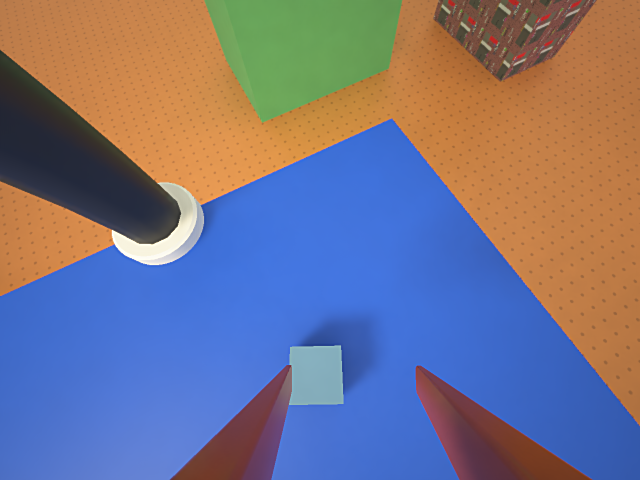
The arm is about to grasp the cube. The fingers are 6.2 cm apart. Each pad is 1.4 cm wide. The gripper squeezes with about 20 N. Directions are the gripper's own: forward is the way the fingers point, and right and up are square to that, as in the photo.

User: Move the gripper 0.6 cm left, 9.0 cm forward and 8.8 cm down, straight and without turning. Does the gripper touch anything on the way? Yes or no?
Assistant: No

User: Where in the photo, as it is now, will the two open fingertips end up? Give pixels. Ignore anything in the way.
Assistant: (301, 435) and (377, 436)

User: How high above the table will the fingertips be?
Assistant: 0.7 cm
